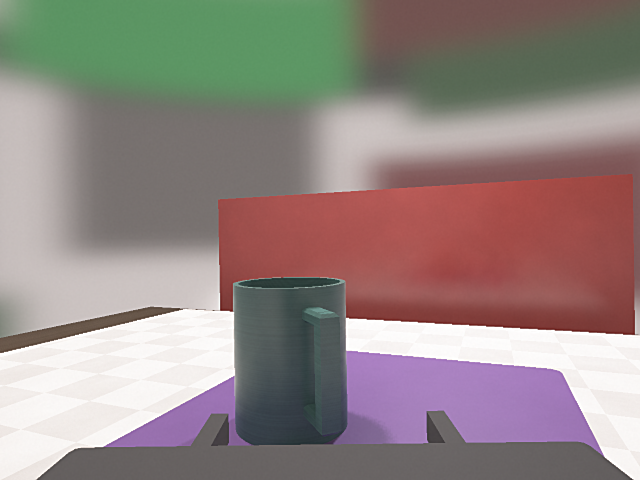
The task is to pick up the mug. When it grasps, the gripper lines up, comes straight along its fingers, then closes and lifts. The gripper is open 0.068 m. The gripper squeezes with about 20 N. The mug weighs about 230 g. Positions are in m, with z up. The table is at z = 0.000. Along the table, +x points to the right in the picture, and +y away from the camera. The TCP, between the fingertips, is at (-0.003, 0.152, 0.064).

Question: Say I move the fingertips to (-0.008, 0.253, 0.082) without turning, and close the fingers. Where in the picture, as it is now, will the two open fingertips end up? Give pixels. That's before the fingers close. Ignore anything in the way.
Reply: (257, 317) and (373, 316)

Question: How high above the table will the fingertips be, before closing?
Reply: 0.082 m

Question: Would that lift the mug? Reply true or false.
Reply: true

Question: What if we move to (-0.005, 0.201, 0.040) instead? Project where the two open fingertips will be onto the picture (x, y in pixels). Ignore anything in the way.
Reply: (249, 429) and (395, 427)

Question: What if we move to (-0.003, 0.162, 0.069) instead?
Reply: (235, 399) and (418, 396)

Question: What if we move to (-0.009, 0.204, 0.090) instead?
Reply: (239, 321) and (383, 319)

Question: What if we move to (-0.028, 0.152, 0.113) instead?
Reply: (153, 286) and (350, 283)

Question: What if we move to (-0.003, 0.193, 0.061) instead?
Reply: (249, 390) and (402, 388)

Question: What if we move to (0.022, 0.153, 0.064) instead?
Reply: (301, 424) and (497, 421)
